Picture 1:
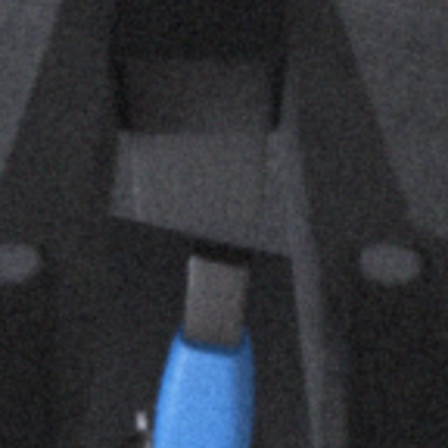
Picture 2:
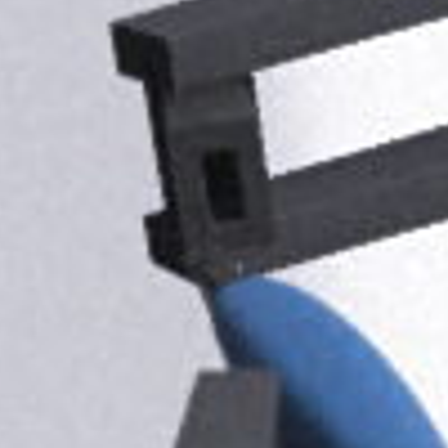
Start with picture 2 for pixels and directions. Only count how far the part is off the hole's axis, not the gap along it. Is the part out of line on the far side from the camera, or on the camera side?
On the far side from the camera, 2.8 mm.
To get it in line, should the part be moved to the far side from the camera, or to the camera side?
To the camera side, 2.8 mm.
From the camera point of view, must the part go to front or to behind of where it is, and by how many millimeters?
To front, 2.8 mm
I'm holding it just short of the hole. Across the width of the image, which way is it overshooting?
To the left.
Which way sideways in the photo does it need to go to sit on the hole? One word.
right
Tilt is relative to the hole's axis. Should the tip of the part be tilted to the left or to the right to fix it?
The tip should be tilted to the right.
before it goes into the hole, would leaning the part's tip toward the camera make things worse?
no
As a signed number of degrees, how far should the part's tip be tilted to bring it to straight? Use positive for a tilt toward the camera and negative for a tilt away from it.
+2°
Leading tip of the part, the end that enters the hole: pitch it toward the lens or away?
Toward the lens
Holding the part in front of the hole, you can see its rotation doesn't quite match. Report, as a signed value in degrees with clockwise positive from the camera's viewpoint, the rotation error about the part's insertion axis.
-12 degrees
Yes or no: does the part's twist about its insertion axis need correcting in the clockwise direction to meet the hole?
Yes
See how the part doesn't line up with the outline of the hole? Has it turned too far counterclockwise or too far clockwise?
counterclockwise
